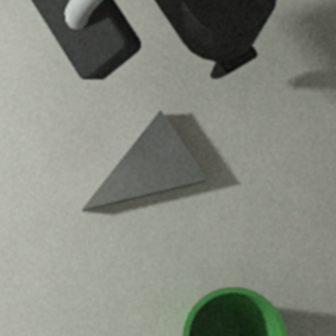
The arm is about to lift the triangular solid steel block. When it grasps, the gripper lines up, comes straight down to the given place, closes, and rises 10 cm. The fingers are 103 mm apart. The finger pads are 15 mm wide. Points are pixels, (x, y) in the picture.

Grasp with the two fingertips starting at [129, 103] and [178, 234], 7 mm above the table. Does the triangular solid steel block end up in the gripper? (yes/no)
yes
